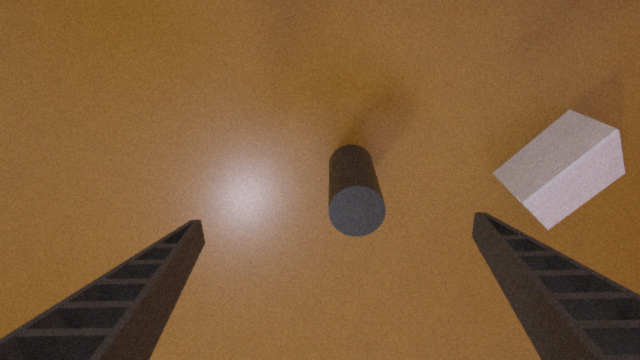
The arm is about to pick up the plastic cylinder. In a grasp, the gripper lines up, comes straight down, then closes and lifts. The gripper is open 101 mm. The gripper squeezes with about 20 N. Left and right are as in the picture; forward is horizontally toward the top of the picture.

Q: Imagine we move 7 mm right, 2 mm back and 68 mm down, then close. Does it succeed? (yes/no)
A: yes

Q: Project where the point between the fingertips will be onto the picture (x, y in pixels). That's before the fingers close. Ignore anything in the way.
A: (348, 167)
